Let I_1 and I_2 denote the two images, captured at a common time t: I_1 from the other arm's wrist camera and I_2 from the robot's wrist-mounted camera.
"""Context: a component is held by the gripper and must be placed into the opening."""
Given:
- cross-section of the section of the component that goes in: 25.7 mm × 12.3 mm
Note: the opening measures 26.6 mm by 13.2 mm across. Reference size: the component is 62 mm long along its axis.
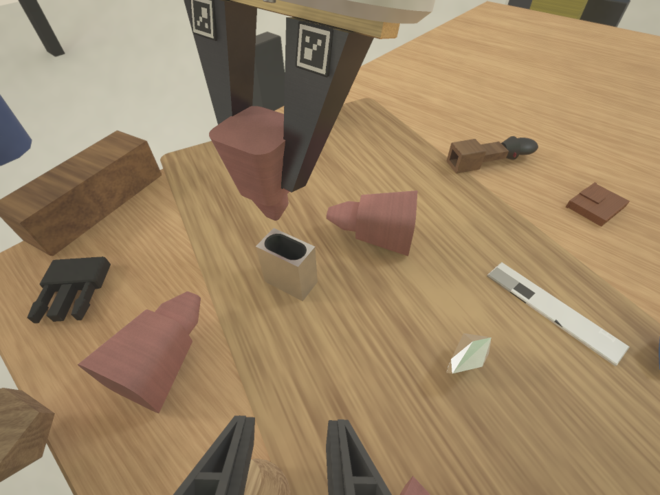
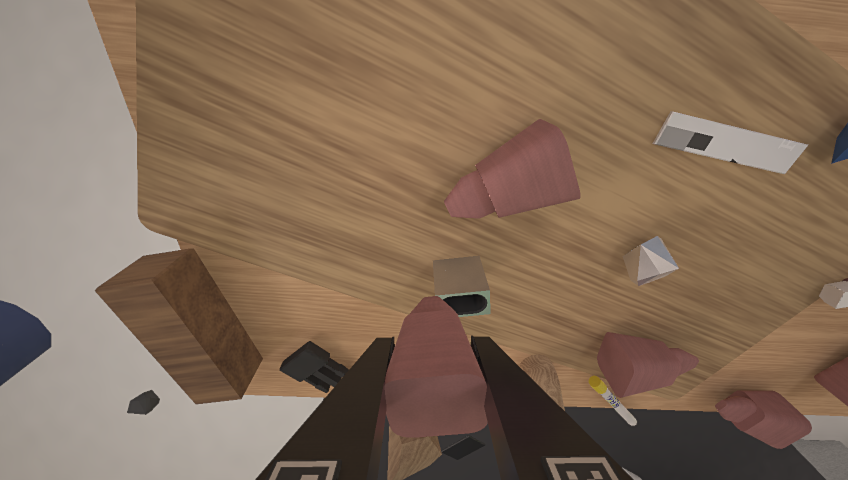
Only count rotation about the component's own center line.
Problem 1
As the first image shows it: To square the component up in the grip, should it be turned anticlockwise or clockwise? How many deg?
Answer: clockwise, 7°
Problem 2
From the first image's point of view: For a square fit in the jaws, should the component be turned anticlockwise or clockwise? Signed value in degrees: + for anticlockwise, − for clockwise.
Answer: -7
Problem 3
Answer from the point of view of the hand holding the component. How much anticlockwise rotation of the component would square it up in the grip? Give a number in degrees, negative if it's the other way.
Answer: -7
